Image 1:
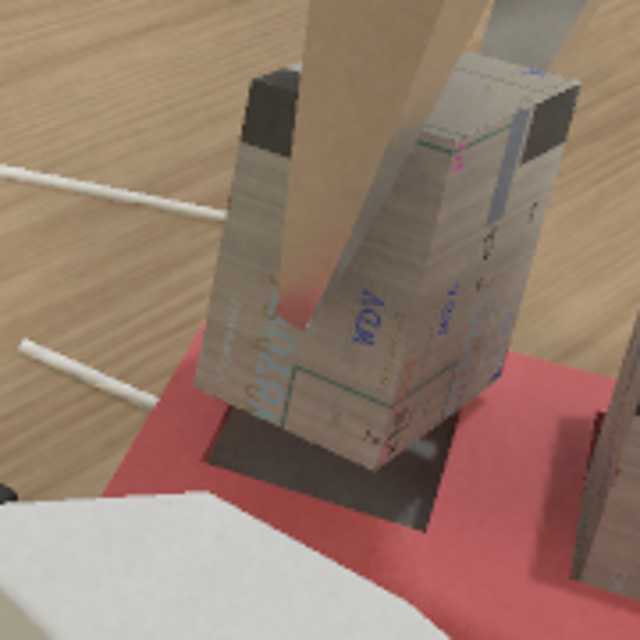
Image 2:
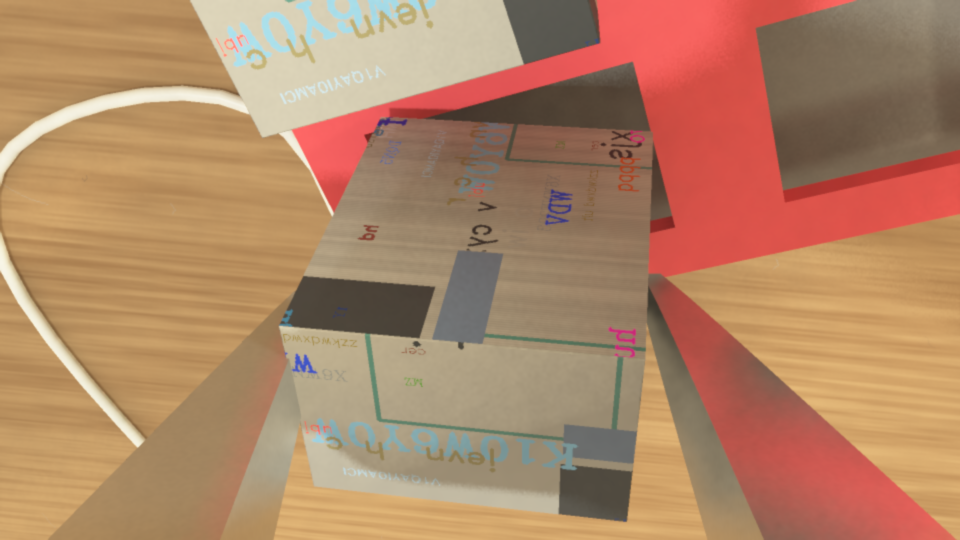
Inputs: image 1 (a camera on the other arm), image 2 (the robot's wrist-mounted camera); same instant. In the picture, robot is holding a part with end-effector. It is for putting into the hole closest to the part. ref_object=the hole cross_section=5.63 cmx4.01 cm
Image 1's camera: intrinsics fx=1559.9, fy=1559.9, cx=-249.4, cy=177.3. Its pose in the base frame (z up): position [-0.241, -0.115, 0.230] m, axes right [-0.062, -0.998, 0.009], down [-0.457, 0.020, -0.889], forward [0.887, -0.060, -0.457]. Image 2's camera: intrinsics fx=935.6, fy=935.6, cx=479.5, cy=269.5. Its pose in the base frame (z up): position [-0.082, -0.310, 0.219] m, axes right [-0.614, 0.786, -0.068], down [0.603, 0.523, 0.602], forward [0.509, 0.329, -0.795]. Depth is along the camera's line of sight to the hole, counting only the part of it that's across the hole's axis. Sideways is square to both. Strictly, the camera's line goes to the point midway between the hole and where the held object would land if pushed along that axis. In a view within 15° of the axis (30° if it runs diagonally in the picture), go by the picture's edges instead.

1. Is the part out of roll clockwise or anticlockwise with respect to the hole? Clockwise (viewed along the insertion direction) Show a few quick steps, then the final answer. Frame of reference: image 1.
Across its leading end, its midline runs from [264, 347] to [441, 423]
Matched to the hole, that would run from [253, 356] to [449, 412]
So it's rolled about 17° clockwise
=> Clockwise

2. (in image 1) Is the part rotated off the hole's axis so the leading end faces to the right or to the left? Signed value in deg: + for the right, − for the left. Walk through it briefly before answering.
Leading end at [348, 383]
30 mm back along its center line: [381, 243]
If it were straight, that would be at [378, 249]
The difference has a component of 1.6 px to the right
At about 5.79 px/mm, that's 1.6 / 5.79 = 0.3 mm
Its tail end leans asin(0.3 / 30) = 1° that way, so its leading end points to the left
=> -1

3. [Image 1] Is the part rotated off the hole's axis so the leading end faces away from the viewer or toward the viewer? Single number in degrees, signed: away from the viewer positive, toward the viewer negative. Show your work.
Leading end at [348, 383]
30 mm back along its center line: [381, 243]
If it were straight, that would be at [378, 249]
The difference has a component of 7.1 px away from the viewer
At about 2.45 px/mm, that's 7.1 / 2.45 = 2.9 mm
Its tail end leans asin(2.9 / 30) = 6° that way, so its leading end points toward the viewer
=> -6

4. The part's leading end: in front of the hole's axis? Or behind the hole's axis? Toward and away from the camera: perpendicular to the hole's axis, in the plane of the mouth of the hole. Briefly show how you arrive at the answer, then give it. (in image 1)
Image 1: leading end at [348, 383], hole at [341, 417]
Image 2: leading end at [514, 202], hole at [522, 182]
Let g be the gap along the axis, d the offset away from image 1's camera, and s the offset to the right in image 1
s ≈ 0.0 mm
In image 1 it looks 6.7 mm out along the axis: 0.84 g + 0.55 d = 6.7
In image 2 it looks -1.4 mm across the axis (right is positive): -0.91 d - 0.42 s = -1.4
Solving: g = 7.0 mm, d = 1.5 mm
=> Behind
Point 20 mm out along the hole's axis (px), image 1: [360, 330]
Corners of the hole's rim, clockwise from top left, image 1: [271, 322], [471, 376], [426, 533], [199, 461]
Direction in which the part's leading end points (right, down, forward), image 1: [-0.06, 0.92, 0.38]
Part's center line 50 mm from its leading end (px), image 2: [475, 373]
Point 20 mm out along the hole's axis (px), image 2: [519, 236]
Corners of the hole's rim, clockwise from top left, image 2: [363, 134], [633, 61], [675, 227], [431, 282]
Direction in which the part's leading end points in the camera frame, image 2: [0.16, -0.62, 0.77]
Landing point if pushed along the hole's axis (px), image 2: [516, 184]
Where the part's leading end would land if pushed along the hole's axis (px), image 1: [342, 413]

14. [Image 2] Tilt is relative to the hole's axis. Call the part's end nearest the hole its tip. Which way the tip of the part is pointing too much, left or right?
It points too much to the right.

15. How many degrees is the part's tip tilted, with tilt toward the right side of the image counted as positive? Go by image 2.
5°

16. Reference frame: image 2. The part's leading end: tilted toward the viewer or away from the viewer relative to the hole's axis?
Toward

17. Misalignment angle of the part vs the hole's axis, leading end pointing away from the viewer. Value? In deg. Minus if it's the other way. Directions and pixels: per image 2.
-2

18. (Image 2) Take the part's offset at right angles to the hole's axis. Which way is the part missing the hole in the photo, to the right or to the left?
It's missing it to the left.
